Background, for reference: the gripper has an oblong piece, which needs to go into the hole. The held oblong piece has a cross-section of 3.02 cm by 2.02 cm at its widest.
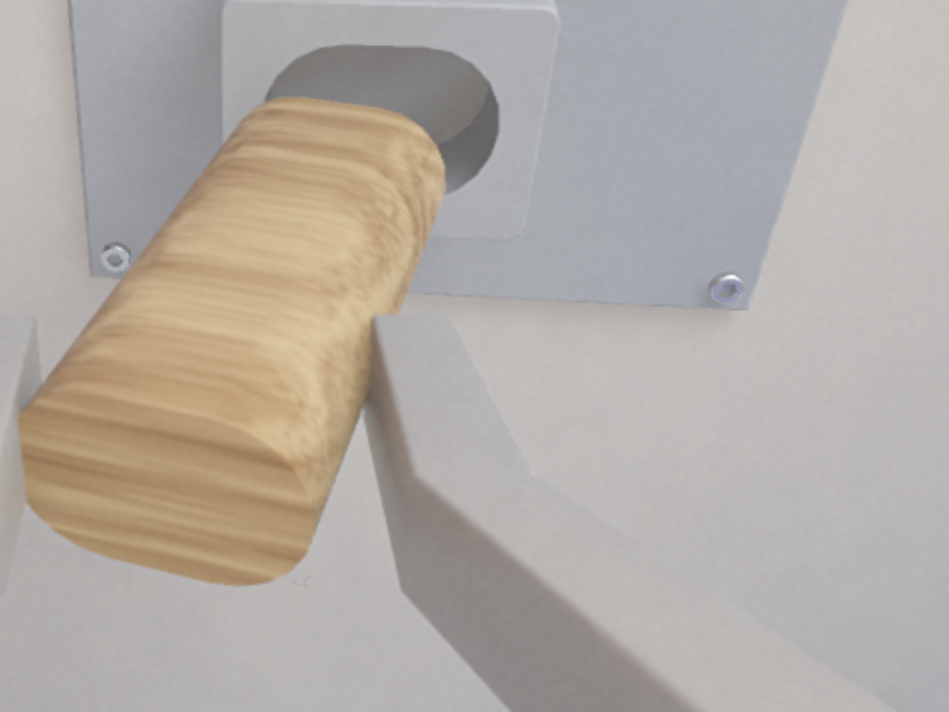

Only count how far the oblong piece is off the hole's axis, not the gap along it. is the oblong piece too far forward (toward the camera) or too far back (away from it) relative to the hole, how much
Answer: too far back, 3.0 mm
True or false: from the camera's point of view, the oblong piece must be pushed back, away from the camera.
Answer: False
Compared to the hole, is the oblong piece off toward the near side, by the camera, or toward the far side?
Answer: Toward the far side, 3.0 mm.
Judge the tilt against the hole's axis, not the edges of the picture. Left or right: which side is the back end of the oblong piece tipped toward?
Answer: Left
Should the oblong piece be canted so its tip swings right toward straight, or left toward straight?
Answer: Left
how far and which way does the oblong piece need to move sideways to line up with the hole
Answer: 5.8 mm right
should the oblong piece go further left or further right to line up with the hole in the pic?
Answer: further right
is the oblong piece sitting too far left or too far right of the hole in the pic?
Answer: too far left
